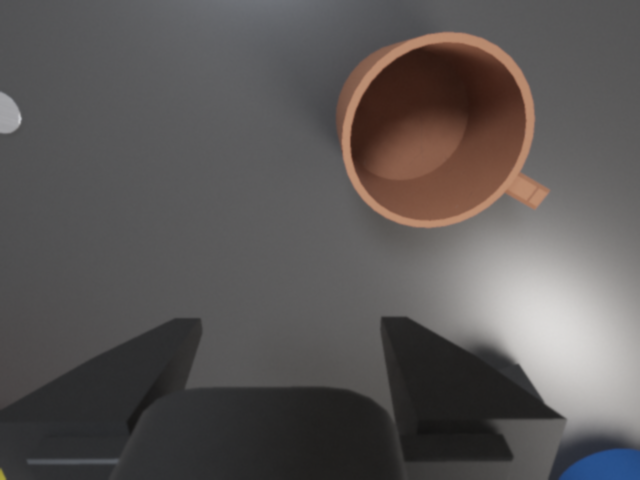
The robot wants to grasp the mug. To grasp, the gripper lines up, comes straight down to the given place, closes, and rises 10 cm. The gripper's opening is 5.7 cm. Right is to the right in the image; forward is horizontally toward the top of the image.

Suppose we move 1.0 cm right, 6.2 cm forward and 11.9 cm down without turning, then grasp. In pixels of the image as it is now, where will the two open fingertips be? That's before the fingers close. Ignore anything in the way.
(268, 92) and (375, 91)

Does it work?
Yes.

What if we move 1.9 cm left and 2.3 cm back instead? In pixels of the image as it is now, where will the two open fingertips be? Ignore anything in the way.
(152, 379) and (319, 378)

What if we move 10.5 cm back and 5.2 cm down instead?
(250, 427) and (355, 427)
